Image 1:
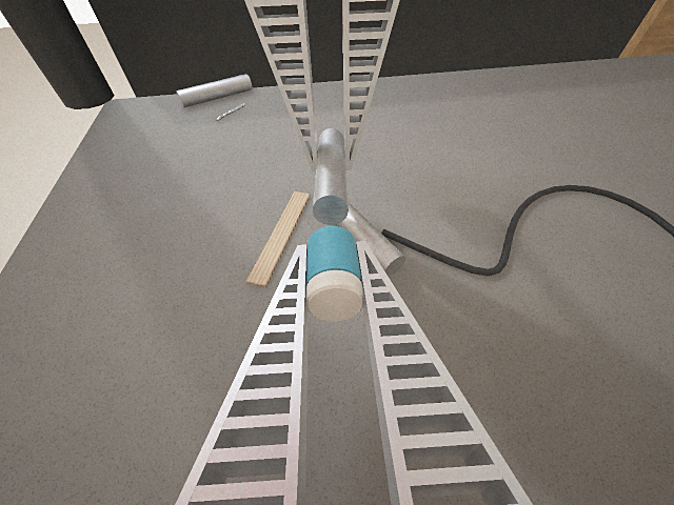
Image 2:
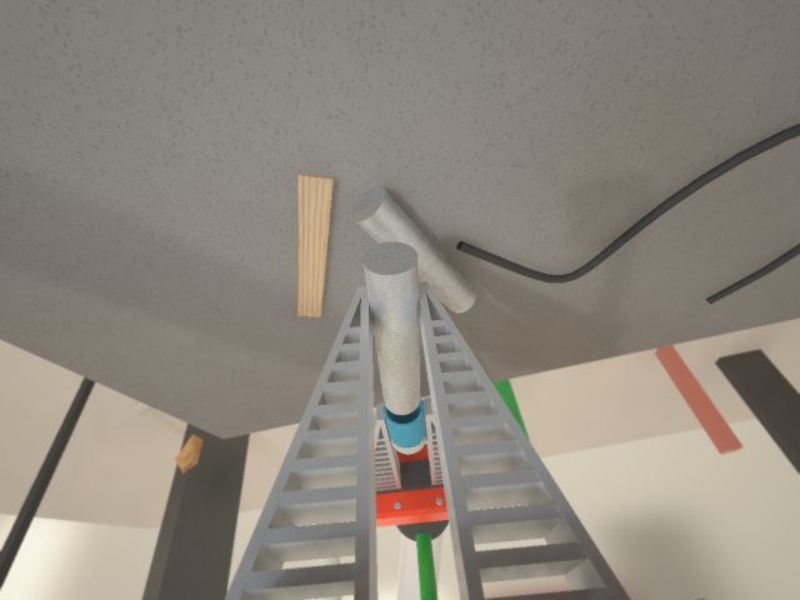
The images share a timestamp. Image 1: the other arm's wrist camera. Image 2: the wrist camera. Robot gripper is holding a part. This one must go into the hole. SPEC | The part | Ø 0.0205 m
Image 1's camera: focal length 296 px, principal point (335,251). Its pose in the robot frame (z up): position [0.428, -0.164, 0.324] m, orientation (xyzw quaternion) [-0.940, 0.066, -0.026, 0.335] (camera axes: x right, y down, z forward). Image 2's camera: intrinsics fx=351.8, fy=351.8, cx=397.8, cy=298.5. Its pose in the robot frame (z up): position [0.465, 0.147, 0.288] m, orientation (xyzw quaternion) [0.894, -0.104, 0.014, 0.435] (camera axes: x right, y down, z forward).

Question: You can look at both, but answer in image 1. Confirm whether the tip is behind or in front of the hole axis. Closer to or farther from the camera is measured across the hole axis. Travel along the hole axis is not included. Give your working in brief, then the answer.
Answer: Image 1: tip at (330,210), hole at (331,244)
Image 2: tip at (402,398), hole at (403,407)
Let g be the gap along the axis, d the offset away from image 1's camera, and s the offset to the right in image 1
s ≈ 0.6 mm
In image 1 it looks 19.1 mm out along the axis: 0.66 g - 0.75 d = 19.1
In image 2 it looks 4.9 mm out along the axis: 0.49 g + 0.87 d - 0.07 s = 4.9
Solving: g = 21.6 mm, d = -6.5 mm
Final answer: In front

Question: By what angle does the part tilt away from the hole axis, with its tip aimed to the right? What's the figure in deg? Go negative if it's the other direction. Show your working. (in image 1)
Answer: Tip at (330,210)
50 mm back along its center line: (331,169)
If it were straight, that would be at (327,169)
The difference has a component of 3.5 px to the right
At about 1.45 px/mm, that's 3.5 / 1.45 = 2.4 mm
Its rear end leans asin(2.4 / 50) = 3° that way, so its tip points to the left
Final answer: -3

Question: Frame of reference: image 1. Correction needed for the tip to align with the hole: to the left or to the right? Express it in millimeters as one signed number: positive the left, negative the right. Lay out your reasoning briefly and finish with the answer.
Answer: Tip at (330,210), hole at (331,244)
Gap along the axis ≈ 21.6 mm
Pushed straight in, it lands at (332,234)
Its miss has a component of 1.1 px to the right
Scale that way ≈ 1.91 px/mm
Offset = 1.1 / 1.91 = 0.6 mm
Final answer: +0.6
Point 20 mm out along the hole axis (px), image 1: (330,221)
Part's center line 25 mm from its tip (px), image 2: (399,372)
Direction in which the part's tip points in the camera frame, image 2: [0.05, 0.72, 0.69]
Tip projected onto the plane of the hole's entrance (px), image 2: (405,416)
